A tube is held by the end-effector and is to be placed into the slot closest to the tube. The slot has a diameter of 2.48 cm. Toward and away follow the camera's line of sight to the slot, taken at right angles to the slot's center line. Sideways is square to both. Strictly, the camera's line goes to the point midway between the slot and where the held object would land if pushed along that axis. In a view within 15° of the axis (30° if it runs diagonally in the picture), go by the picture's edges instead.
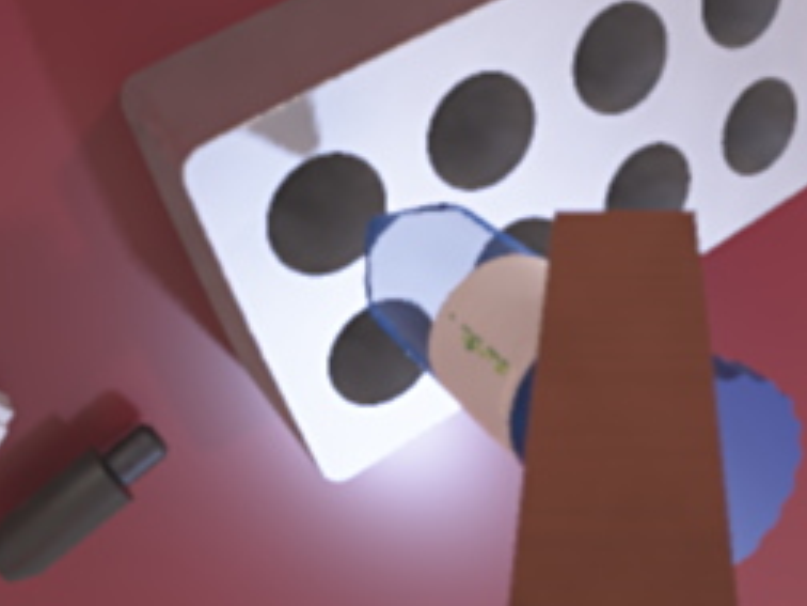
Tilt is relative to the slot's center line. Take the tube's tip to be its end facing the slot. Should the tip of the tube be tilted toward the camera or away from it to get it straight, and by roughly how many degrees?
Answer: Toward the camera, 6°

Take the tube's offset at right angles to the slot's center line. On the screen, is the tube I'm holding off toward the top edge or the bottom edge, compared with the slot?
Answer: top
